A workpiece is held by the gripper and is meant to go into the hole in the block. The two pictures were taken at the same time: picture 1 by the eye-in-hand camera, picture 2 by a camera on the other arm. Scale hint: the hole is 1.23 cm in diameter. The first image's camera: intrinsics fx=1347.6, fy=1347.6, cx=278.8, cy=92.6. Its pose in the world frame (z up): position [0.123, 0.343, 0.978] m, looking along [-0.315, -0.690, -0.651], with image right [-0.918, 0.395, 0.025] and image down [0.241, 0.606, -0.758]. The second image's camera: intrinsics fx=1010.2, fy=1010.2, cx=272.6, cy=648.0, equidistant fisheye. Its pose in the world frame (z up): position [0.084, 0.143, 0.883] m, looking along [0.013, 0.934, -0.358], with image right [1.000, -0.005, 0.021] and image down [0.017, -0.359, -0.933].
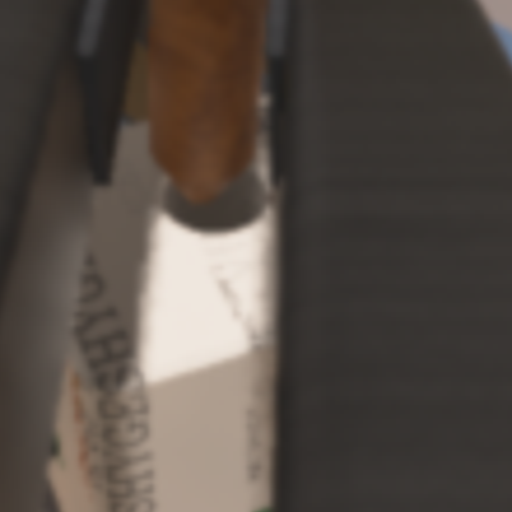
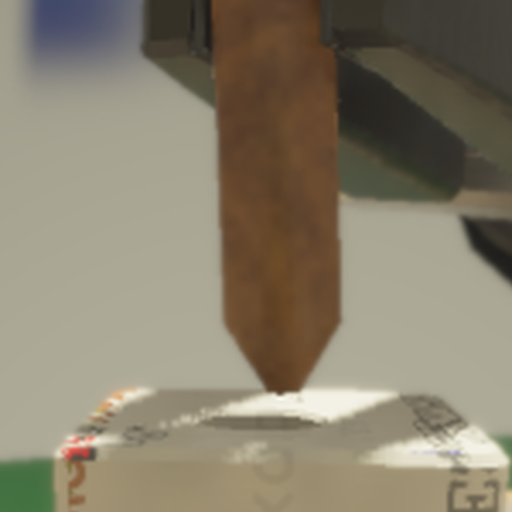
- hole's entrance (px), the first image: [215, 193]
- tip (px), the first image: [200, 193]
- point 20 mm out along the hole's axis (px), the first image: [213, 54]
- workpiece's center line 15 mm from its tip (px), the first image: [205, 89]
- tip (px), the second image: [284, 393]
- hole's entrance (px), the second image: [259, 418]
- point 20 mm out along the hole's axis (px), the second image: [262, 213]
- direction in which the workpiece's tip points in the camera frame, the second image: [0.03, 0.93, 0.36]
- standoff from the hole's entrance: 2.3 mm
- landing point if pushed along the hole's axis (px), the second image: [284, 416]
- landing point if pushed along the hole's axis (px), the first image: [200, 208]
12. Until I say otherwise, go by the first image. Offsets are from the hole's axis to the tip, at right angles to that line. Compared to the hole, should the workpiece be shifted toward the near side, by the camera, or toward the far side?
Toward the far side, 2.4 mm.
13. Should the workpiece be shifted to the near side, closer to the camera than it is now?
No
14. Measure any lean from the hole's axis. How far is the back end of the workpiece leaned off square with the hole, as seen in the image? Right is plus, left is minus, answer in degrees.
3°
